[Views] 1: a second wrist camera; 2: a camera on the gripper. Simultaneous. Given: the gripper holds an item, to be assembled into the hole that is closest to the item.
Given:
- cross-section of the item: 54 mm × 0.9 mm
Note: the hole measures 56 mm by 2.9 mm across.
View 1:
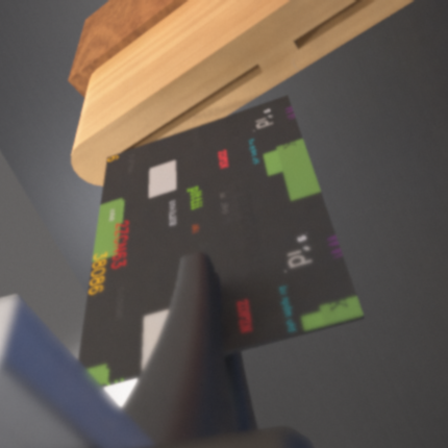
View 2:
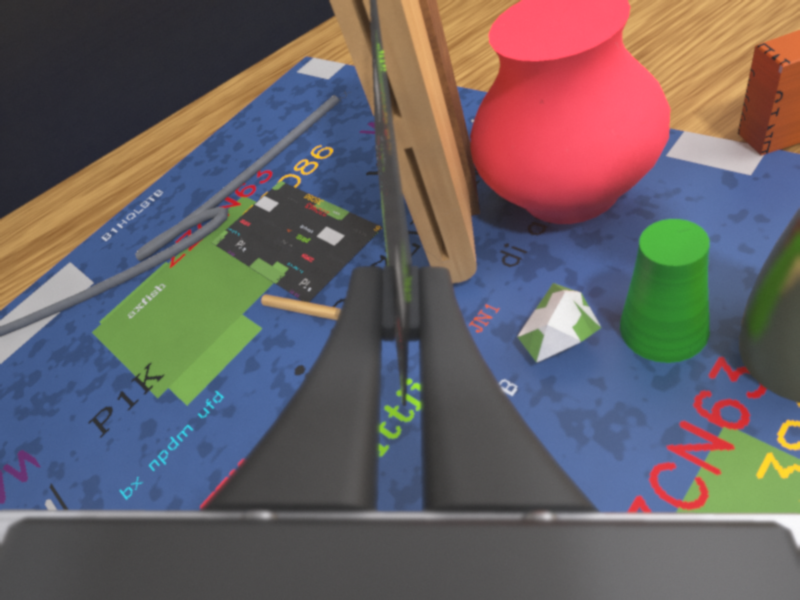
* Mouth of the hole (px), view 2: (368, 34)

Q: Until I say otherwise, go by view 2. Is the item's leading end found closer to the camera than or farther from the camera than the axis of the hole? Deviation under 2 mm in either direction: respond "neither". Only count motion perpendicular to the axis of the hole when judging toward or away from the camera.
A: Farther

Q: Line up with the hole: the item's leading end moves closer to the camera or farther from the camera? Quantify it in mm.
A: Closer, 5.4 mm

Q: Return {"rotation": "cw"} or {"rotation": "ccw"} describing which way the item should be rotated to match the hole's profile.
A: {"rotation": "ccw"}

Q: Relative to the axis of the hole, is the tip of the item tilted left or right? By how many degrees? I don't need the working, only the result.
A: Left, 6 degrees

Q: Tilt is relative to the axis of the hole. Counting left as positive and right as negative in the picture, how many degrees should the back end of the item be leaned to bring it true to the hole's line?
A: 6°
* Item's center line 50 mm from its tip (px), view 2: (389, 207)
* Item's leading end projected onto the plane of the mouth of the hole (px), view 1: (195, 109)

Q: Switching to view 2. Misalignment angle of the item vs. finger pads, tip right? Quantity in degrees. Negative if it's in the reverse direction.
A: -6
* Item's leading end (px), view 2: (374, 70)
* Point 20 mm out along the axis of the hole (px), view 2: (365, 72)
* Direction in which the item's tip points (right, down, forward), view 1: [-0.05, -0.70, 0.71]
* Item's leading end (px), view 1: (195, 128)
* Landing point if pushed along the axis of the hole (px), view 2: (375, 53)
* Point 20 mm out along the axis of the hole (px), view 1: (177, 161)
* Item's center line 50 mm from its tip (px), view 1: (203, 235)

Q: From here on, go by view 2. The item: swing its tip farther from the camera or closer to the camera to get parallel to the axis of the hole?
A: Farther

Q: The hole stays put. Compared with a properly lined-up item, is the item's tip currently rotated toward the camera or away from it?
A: The tip is rotated 5° toward the camera.
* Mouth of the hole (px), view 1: (179, 119)
